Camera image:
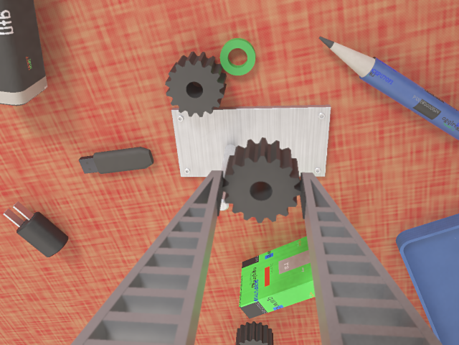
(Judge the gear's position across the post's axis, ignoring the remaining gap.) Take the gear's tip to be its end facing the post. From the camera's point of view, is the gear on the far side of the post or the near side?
The near side

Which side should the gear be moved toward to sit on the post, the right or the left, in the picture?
left

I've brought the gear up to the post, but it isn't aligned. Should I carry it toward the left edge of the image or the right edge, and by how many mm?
The left edge, 19.0 mm

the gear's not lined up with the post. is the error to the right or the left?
to the right

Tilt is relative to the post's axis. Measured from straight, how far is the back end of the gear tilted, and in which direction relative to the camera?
2°, toward the camera

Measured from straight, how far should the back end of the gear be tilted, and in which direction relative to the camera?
2°, away from the camera

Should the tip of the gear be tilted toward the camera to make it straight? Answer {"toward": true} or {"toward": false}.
{"toward": true}
